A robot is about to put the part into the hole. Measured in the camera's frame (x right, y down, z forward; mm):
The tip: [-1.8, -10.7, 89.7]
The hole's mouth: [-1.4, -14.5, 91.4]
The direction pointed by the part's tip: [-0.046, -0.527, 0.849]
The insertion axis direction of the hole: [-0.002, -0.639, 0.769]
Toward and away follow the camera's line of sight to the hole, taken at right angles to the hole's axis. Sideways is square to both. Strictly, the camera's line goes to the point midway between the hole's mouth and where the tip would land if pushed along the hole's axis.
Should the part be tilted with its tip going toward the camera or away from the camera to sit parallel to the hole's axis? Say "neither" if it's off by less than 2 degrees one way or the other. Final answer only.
Toward
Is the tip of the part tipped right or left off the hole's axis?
Left
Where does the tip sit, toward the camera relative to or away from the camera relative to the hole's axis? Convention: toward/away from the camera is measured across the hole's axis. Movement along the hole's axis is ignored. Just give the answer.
Away
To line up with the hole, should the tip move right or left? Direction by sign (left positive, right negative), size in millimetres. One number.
-0.4
